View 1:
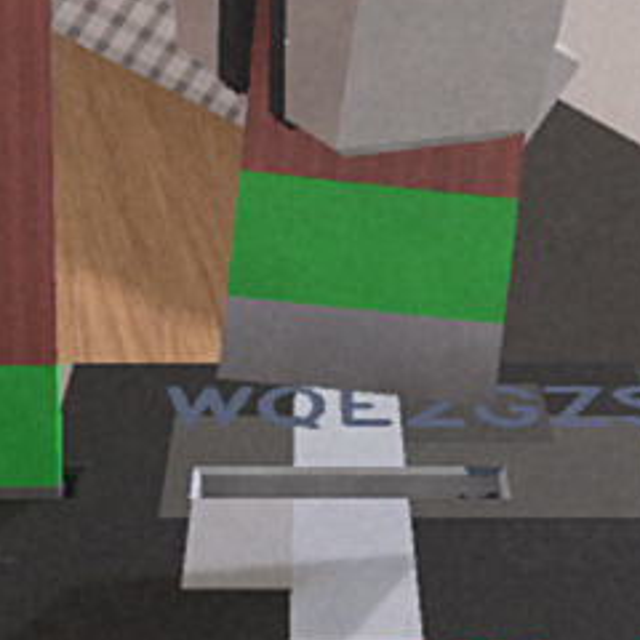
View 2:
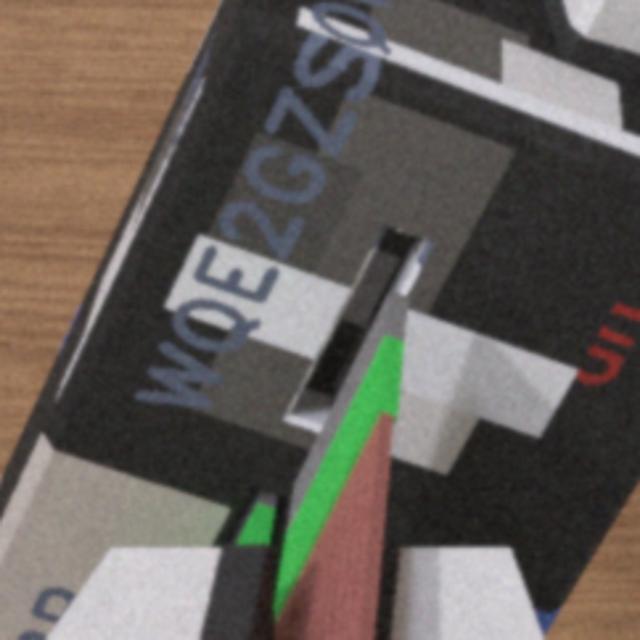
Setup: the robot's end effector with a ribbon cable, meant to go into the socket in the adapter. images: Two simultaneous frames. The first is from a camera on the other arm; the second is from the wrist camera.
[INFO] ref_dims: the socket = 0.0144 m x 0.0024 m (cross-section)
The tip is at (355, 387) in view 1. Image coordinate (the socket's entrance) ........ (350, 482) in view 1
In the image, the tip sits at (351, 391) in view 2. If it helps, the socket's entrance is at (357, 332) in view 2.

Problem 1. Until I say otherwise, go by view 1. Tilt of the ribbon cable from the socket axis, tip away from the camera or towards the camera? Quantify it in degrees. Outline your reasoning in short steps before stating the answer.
If it were straight, the ribbon cable would be seen about 64° from end-on
It's seen about 67° from end-on
Its back end leans 67 - 64 = 3° away from the camera, so its tip points towards the camera
Final answer: 3° towards

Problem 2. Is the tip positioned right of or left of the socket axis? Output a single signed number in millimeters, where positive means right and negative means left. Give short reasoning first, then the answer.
Tip at (355, 387), socket at (350, 482)
Gap along the axis ≈ 4.8 mm
Pushed straight in, it lands at (354, 482)
Its miss has a component of 4.6 px right
Scale that way ≈ 20.99 px/mm
Offset = 4.6 / 20.99 = 0.2 mm
Final answer: 0.2

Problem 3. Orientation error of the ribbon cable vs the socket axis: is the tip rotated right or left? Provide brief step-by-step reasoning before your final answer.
Tip at (355, 387)
10 mm back along its center line: (378, 182)
If it were straight, that would be at (355, 183)
The difference has a component of 22.6 px right
At about 21.44 px/mm, that's 22.6 / 21.44 = 1.1 mm
Its back end leans asin(1.1 / 10) = 6° that way, so its tip points left
Final answer: Left

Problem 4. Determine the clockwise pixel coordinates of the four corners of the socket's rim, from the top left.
(200, 469), (498, 469), (504, 495), (197, 495)

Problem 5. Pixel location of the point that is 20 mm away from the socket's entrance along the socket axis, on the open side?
(351, 75)

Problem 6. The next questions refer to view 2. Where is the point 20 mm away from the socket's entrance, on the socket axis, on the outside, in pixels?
(319, 633)

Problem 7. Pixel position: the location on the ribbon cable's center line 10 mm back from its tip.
(334, 520)

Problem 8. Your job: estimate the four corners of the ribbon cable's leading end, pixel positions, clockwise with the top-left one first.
(390, 289), (408, 296), (313, 489), (294, 482)

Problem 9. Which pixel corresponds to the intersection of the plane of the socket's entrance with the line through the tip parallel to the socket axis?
(358, 329)

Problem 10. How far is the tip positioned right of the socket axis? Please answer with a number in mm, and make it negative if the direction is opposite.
0.1
